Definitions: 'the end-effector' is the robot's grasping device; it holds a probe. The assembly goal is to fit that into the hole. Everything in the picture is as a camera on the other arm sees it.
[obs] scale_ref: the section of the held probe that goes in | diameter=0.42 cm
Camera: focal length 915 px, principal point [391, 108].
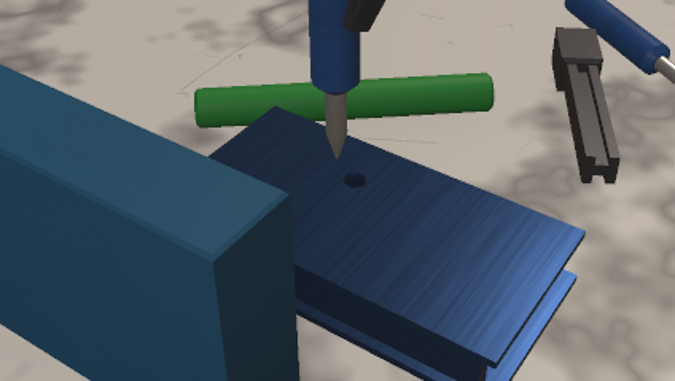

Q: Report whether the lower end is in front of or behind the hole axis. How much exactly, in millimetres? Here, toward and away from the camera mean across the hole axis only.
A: In front, 2.2 mm
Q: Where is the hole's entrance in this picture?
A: [355, 180]
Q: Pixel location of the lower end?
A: [337, 157]
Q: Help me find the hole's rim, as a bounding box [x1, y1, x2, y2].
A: [343, 173, 366, 187]
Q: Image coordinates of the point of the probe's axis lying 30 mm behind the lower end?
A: [334, 28]
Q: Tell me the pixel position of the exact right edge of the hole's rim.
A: [366, 180]
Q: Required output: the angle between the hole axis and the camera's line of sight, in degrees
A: 50.8 deg
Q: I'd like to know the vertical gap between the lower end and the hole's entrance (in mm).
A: 7.8 mm
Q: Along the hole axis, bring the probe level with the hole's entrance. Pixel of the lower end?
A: [337, 187]
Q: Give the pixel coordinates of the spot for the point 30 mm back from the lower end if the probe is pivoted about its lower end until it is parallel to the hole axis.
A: [335, 26]
